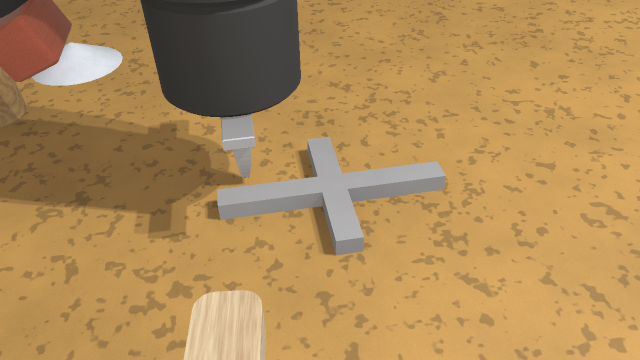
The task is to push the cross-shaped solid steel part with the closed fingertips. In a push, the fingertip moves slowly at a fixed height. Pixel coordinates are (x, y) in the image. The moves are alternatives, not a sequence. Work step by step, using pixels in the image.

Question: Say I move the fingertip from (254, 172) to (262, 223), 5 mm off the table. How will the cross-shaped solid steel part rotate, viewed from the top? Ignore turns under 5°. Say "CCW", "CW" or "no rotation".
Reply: Center of mass: (332, 189)
Looking along the push, its line passes 42 mm right of the center of mass.
Pushing on the right turns it counterclockwise.
Answer: CCW

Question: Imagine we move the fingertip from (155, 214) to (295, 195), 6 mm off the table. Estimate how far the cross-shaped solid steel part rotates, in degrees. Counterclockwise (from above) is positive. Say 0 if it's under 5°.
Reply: Center of mass: (332, 189)
Looking along the push, its line passes 2 mm right of the center of mass.
That leaves almost no lever to turn it.
Answer: 0
